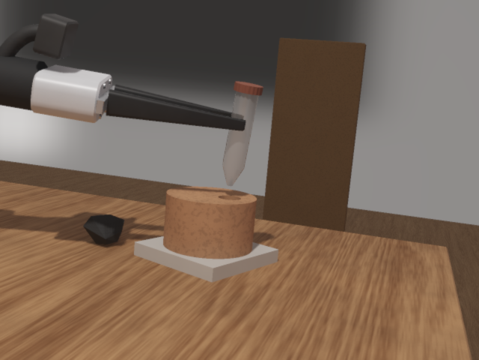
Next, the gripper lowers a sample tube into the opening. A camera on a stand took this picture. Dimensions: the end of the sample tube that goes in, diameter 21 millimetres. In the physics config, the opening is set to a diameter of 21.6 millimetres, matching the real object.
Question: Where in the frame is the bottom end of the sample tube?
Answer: (229,185)
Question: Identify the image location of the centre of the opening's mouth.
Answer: (229,197)
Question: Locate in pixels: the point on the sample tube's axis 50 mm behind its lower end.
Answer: (239,134)
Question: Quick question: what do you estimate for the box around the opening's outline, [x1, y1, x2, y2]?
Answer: [218, 195, 240, 200]
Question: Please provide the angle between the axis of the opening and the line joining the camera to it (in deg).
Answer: 79°
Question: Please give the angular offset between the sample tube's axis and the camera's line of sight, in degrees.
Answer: 75°
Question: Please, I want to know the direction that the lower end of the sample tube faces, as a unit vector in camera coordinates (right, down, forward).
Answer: [-0.19, 0.95, 0.25]
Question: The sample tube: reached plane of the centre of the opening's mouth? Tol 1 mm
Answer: no
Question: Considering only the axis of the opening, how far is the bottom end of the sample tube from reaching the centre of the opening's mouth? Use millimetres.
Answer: 10.6 mm
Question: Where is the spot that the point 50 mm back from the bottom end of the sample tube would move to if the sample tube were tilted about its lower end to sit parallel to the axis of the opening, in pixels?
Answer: (233,132)
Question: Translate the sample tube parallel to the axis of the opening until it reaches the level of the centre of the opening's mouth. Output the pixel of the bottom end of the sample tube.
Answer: (228,196)
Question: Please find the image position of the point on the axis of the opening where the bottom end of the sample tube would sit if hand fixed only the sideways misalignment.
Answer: (230,186)
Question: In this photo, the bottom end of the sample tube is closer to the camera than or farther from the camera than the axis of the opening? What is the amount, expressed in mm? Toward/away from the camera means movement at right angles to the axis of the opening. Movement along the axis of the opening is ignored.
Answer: Unclear from this view: probably between 1.0 mm farther and 23.0 mm farther. A closer look or another angle would help.
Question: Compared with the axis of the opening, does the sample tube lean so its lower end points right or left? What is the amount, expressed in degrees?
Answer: left, 6°
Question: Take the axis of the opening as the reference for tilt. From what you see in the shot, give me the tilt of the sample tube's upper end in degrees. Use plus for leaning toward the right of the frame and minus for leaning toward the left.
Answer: 6°
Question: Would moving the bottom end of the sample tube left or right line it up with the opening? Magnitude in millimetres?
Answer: right, 1.1 mm
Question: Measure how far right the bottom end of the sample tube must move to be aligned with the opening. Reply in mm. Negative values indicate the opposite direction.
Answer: 1.1
